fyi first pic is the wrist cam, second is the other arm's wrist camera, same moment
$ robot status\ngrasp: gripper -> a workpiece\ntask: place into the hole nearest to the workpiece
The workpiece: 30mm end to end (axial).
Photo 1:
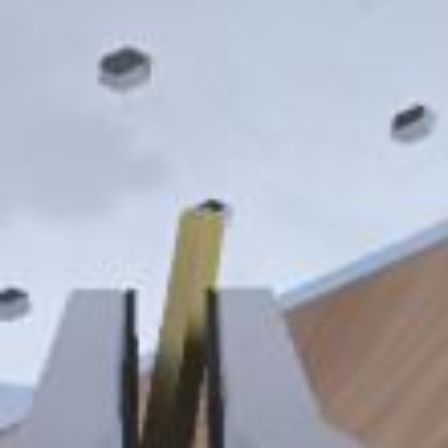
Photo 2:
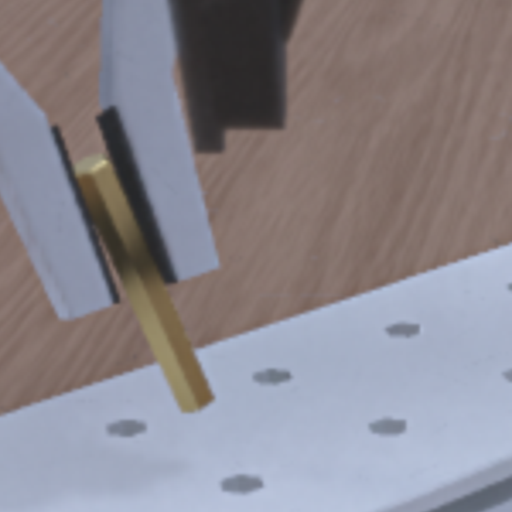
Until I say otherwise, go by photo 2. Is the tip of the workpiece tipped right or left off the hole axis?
Right
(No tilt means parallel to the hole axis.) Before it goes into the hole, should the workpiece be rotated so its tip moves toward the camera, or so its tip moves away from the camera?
It should be rotated so its tip moves toward the camera.
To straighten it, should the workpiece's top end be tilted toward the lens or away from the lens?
Away from the lens, 4.0 degrees.
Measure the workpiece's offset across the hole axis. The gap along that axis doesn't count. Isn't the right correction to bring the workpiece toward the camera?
Yes
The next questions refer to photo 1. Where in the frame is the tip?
(201, 222)
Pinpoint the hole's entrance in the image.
(209, 218)
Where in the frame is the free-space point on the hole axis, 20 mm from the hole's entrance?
(260, 369)
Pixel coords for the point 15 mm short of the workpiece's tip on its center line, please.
(182, 343)
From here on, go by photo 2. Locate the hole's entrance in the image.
(241, 484)
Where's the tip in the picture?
(197, 403)
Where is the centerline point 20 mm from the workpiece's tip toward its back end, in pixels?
(126, 247)
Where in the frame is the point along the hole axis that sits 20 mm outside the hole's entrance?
(231, 313)
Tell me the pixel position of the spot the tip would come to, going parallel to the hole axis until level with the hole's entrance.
(201, 463)
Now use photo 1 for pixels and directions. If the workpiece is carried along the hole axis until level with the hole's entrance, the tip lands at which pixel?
(183, 170)
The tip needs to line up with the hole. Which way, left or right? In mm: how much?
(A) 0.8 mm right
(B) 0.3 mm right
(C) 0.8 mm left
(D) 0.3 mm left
A
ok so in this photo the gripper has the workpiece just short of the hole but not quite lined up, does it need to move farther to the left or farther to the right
farther to the right
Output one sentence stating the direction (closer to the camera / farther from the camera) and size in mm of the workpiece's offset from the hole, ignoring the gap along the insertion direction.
The workpiece is 7.3 mm closer to the camera.
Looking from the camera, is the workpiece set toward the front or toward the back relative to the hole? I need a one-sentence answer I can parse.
It is set toward the front.
